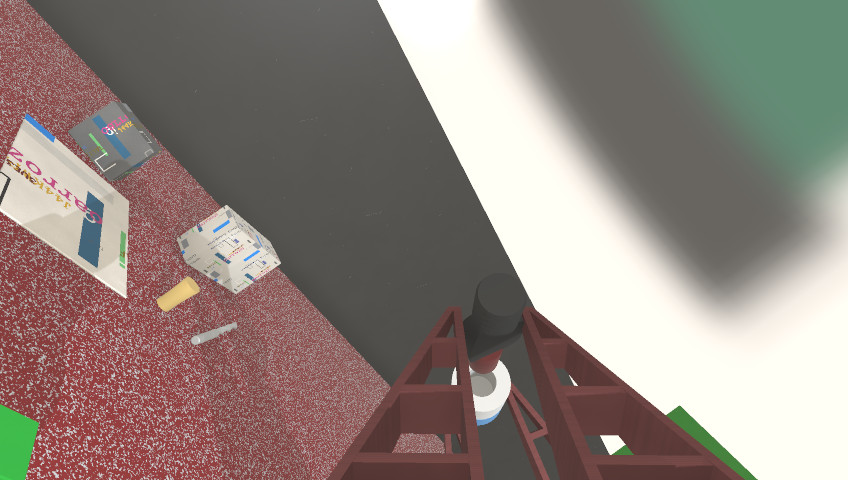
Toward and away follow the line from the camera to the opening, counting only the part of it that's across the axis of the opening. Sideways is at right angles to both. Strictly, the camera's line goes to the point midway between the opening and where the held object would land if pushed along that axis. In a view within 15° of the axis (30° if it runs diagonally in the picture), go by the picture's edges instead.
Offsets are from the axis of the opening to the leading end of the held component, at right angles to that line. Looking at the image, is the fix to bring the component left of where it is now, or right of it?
The fix is to bring it right.
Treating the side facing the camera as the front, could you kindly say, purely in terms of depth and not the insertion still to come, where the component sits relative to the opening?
Behind it
